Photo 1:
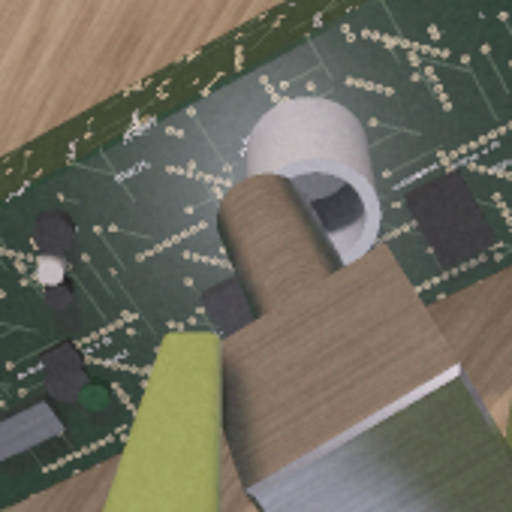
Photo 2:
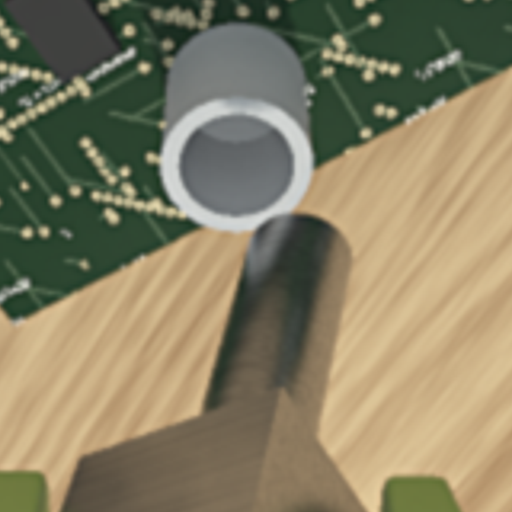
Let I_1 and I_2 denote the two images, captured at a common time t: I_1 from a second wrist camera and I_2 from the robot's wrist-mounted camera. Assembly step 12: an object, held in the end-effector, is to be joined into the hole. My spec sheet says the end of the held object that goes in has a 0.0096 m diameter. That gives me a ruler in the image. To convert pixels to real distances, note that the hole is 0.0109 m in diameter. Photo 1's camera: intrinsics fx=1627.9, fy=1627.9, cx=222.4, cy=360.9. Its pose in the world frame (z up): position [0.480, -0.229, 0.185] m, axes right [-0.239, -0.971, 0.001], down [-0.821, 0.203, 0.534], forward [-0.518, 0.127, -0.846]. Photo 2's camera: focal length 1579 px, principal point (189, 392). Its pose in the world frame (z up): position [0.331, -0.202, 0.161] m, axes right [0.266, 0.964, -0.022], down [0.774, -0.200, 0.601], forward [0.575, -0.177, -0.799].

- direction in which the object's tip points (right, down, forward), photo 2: [0.19, -0.63, 0.75]
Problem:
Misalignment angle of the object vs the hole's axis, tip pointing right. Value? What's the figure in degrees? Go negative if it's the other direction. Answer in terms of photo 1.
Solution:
-10
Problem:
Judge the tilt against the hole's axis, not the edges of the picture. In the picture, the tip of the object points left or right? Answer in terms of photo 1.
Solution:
left
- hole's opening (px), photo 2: (236, 166)
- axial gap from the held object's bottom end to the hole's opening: 0.87 cm
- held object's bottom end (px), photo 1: (264, 218)
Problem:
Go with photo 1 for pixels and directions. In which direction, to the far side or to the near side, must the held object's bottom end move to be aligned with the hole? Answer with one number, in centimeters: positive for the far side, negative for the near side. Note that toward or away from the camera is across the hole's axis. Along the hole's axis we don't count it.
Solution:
0.50
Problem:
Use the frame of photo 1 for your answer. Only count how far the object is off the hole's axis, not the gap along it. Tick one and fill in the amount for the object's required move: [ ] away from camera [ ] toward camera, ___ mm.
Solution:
Away from camera, 5.0 mm
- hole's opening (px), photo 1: (314, 218)
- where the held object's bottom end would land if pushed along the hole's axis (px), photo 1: (262, 180)
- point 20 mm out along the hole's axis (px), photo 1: (324, 314)
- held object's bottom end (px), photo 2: (299, 257)
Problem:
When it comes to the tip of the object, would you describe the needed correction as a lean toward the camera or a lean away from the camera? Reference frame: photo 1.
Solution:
Toward
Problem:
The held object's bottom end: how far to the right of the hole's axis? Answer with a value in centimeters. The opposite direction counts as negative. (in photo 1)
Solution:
-0.52
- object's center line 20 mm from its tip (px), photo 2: (264, 398)
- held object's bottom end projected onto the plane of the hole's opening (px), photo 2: (296, 208)
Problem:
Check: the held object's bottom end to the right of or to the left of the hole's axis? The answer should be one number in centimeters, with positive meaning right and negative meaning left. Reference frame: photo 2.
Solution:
0.55
